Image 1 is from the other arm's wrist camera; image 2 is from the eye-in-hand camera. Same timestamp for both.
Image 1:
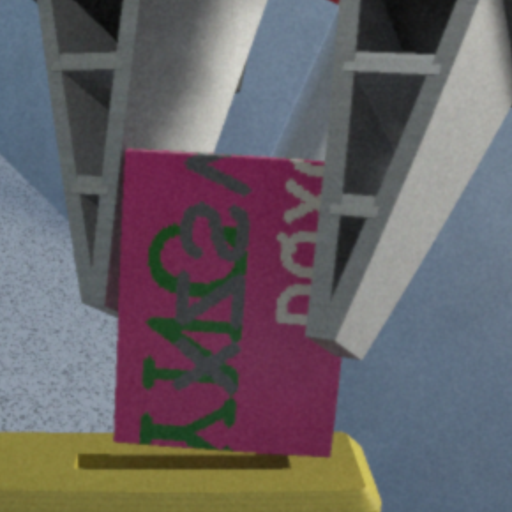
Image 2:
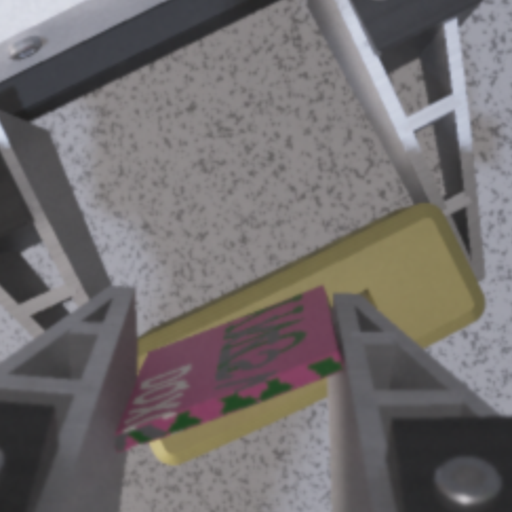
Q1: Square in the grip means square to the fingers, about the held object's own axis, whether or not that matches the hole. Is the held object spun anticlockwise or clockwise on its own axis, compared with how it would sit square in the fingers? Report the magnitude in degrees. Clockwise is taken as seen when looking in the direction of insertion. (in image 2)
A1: 24° anticlockwise
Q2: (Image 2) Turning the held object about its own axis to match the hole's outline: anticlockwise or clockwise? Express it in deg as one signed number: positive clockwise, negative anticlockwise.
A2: -4
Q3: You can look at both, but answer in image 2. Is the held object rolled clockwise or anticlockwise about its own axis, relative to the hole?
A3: clockwise
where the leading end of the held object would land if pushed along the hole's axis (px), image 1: [221, 484]
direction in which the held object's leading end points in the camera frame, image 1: [-0.06, 0.97, 0.22]
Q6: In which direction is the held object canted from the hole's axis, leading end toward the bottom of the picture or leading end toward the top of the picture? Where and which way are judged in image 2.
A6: up
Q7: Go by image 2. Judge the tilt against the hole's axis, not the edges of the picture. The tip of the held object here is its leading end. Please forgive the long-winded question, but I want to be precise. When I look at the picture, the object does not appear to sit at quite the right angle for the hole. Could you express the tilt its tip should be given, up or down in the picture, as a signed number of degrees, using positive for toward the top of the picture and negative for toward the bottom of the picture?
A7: -9°
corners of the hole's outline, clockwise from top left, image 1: [77, 453], [288, 453], [291, 469], [73, 469]
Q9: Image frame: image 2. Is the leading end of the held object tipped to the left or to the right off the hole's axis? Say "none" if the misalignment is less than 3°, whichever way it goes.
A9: none
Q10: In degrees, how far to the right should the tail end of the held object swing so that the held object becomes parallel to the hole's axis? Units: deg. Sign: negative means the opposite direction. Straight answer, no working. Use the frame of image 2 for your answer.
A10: -1
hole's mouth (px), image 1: [182, 462]
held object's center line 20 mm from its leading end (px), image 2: [231, 370]
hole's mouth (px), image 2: [287, 343]
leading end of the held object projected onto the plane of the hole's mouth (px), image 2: [240, 322]
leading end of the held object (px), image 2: [238, 326]
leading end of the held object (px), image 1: [222, 448]
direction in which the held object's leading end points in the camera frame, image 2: [0.04, 0.06, 1.00]
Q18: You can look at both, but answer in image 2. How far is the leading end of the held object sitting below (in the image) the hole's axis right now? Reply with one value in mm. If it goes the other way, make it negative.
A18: -2.7
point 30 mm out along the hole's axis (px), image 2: [286, 374]
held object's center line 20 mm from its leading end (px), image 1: [235, 269]
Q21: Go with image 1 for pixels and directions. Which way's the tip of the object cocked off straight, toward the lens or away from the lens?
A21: Toward
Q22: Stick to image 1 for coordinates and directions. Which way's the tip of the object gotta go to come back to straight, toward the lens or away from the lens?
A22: Away
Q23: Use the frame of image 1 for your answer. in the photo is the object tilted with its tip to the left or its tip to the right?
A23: left
